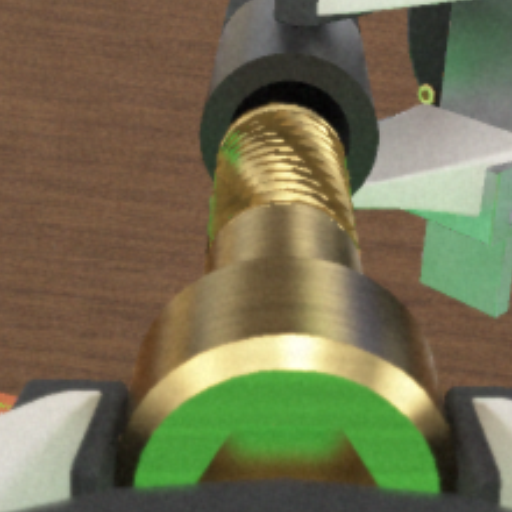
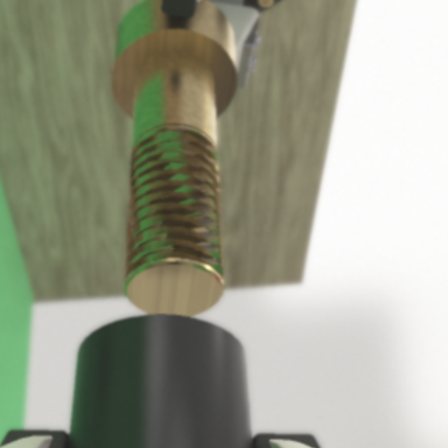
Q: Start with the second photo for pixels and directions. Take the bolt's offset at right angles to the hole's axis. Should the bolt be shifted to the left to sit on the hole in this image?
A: Yes

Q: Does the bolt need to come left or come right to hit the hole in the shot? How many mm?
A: Left, 2 mm

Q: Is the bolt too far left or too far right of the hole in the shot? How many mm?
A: Right, 2 mm

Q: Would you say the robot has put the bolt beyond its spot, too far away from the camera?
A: Yes

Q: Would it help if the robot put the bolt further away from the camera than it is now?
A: No
